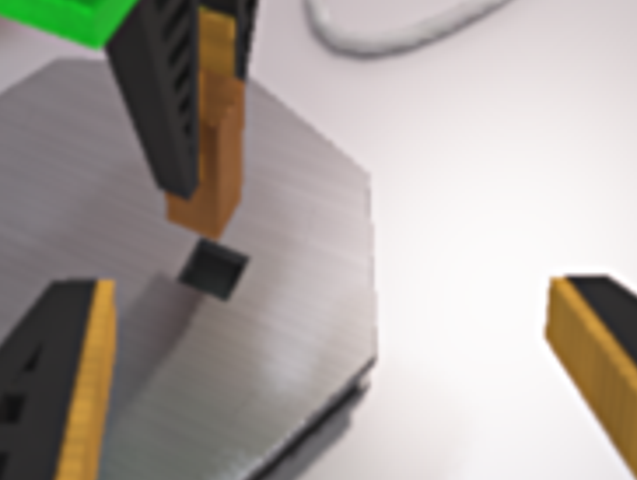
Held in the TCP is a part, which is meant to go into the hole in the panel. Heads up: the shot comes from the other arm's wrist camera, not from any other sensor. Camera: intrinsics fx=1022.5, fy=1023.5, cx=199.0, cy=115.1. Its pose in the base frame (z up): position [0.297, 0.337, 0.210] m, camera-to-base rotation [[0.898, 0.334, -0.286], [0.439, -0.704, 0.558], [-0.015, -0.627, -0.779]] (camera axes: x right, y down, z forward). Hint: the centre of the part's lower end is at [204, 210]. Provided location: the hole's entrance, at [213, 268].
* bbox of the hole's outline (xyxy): [175, 236, 251, 303]
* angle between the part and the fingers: 0°
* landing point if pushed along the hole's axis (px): [205, 258]
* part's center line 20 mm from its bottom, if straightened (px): [203, 151]
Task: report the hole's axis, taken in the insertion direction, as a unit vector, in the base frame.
[0.00, 0.00, -1.00]
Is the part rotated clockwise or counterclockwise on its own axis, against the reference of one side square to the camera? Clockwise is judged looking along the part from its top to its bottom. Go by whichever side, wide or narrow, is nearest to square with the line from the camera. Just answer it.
clockwise
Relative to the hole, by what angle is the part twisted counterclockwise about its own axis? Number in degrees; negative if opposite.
0
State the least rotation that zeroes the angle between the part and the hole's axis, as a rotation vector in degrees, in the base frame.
[0, 0, 0]
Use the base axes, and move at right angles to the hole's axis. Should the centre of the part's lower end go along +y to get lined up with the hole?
no
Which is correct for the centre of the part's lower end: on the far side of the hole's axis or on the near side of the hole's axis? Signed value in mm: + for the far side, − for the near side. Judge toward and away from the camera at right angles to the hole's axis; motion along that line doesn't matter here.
2.5
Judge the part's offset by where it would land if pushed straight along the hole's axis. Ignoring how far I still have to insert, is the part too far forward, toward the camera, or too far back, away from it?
It's too far back.
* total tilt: 0°
